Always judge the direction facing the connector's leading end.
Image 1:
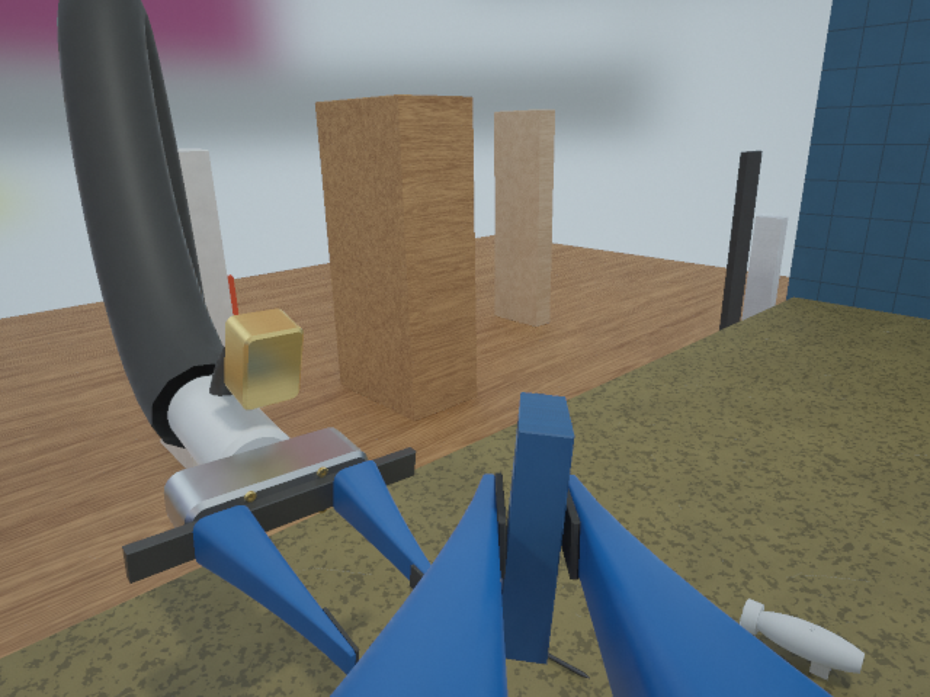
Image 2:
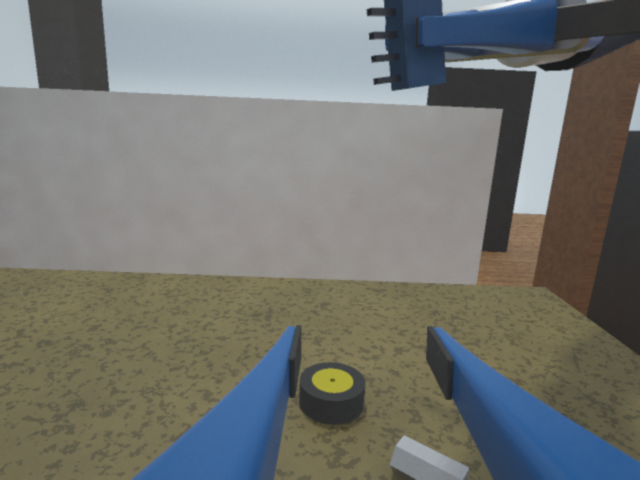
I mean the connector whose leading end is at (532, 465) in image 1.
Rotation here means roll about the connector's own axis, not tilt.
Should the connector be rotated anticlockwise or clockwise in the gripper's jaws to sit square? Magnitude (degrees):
Clockwise, 5°
